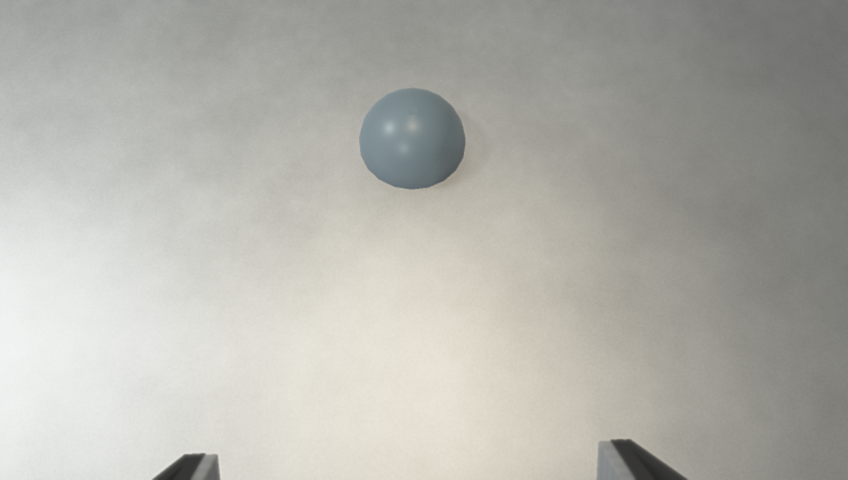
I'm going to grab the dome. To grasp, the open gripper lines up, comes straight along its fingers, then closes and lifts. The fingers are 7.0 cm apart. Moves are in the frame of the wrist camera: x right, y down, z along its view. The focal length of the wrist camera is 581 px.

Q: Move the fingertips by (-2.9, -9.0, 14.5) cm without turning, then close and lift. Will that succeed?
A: No.

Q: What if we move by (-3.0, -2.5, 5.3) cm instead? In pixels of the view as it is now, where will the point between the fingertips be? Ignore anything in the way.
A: (307, 308)

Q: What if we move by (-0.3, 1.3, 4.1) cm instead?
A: (403, 458)
